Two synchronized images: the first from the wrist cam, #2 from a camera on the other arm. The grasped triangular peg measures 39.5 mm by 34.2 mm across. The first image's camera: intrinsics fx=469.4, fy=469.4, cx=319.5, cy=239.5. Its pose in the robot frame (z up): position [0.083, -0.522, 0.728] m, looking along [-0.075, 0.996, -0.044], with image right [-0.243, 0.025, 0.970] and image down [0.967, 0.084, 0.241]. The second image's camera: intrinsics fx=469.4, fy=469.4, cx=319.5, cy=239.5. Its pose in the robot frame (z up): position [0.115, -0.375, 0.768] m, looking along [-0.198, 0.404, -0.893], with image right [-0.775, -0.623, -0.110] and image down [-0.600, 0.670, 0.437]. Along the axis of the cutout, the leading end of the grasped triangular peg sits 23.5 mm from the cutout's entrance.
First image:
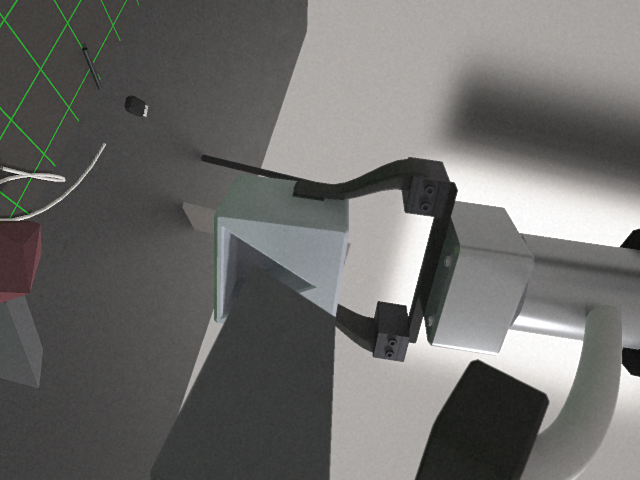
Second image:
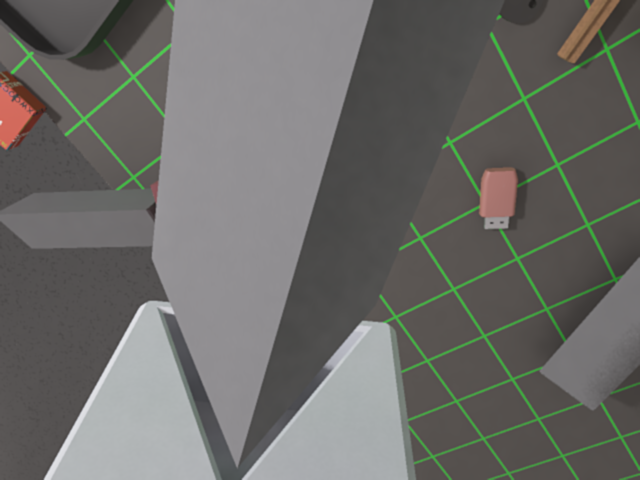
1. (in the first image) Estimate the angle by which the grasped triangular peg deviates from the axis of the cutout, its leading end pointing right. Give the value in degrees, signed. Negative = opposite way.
+2
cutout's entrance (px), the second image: [254, 363]
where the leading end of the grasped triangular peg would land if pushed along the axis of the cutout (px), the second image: [256, 428]
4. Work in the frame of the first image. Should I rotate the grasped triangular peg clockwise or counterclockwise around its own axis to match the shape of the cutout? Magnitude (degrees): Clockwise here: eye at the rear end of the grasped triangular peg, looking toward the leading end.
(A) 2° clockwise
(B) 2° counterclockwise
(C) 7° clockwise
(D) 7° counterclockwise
A
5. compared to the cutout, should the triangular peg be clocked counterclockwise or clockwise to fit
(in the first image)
clockwise
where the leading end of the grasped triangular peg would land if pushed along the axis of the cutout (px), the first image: [286, 278]
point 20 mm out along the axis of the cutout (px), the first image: [244, 305]
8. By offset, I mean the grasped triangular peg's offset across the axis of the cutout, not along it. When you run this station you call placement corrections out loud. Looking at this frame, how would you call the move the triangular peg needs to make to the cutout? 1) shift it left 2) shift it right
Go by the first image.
1
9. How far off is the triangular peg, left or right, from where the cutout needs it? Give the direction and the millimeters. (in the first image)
14.6 mm right
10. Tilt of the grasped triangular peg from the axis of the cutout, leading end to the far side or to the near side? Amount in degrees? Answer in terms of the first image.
9° to the far side
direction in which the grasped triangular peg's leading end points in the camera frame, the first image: [0.05, -0.32, 0.95]
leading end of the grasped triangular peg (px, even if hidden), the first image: [280, 310]
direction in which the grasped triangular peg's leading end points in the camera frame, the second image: [-0.26, 0.82, 0.51]
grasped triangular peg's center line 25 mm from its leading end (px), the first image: [270, 342]
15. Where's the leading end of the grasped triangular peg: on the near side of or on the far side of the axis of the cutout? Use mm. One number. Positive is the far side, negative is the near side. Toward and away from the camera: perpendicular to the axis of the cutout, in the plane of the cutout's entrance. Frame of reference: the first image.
-5.0
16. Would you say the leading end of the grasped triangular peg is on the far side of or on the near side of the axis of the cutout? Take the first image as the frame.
near side
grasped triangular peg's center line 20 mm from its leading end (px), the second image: [287, 224]
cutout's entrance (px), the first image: [252, 279]
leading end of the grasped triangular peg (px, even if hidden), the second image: [258, 333]
